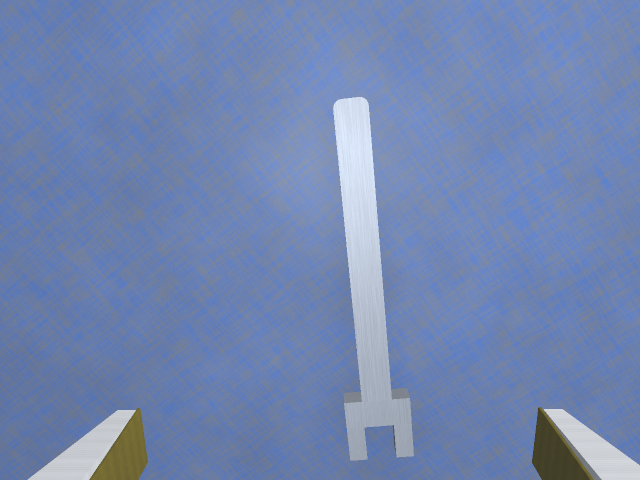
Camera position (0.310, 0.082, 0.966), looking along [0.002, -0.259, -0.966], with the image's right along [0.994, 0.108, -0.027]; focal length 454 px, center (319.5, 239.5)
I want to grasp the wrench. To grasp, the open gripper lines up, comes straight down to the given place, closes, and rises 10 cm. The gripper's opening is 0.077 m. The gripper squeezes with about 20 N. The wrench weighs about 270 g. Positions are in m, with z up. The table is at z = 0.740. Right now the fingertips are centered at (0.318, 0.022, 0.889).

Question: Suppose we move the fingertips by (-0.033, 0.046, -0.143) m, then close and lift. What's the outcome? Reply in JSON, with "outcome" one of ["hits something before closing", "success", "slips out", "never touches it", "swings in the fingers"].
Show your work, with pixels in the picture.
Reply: Open fingertips: (195, 144) and (357, 141)
Their height above the table: 0.007 m
Way in: a finger hits the wrench at (358, 155).
Answer: {"outcome": "hits something before closing"}

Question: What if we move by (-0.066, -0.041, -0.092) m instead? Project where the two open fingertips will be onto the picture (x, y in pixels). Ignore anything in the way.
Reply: (75, 352) and (258, 350)

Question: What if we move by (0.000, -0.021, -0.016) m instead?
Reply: (169, 465) and (485, 466)
